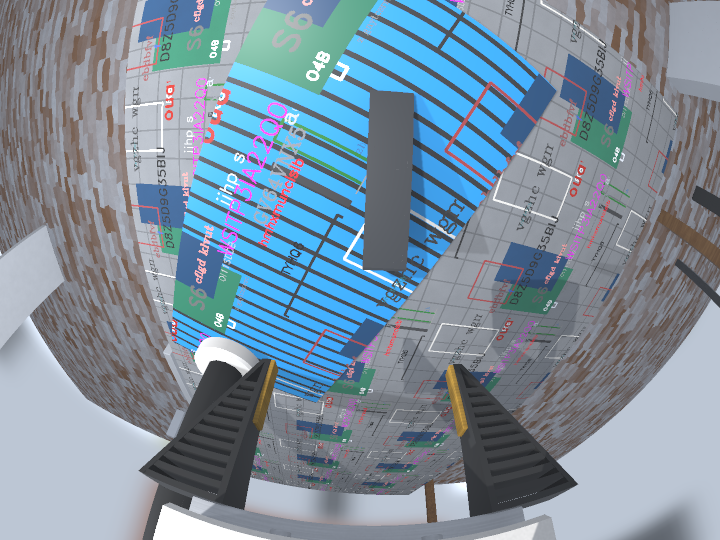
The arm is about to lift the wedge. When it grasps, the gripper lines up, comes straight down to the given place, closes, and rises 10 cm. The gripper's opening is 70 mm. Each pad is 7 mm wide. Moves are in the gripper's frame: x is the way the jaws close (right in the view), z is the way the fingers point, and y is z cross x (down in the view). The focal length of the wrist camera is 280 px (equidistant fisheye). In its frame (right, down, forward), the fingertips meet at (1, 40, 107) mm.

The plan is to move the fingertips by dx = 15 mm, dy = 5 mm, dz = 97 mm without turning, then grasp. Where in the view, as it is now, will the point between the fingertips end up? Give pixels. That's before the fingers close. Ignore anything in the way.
(386, 259)

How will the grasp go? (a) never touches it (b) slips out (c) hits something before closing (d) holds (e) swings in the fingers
d

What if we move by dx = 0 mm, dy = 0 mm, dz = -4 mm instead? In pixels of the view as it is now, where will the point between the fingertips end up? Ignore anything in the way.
(361, 377)

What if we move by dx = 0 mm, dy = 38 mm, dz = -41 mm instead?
(357, 491)
